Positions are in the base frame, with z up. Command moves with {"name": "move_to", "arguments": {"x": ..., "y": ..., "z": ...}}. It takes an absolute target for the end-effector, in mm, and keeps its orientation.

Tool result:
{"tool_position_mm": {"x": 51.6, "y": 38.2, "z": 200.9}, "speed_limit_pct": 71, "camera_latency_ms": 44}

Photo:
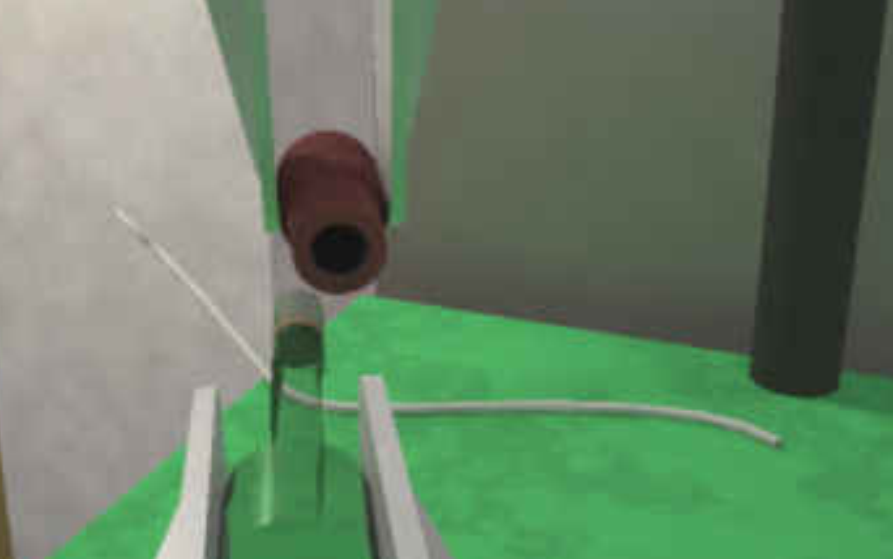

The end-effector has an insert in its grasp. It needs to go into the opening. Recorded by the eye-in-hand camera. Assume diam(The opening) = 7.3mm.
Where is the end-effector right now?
{"x": 51.6, "y": 38.2, "z": 200.9}
